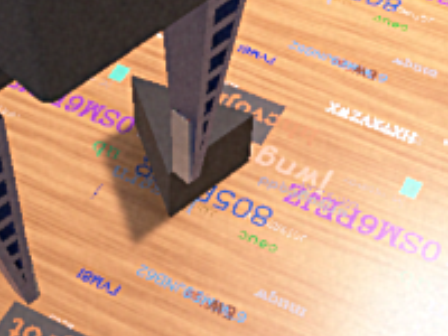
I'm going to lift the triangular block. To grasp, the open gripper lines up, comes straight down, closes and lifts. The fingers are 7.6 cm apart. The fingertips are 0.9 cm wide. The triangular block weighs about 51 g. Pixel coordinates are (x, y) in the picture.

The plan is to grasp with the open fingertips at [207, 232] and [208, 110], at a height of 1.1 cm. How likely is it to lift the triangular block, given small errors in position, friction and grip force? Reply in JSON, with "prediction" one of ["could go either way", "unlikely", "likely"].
{"prediction": "could go either way"}
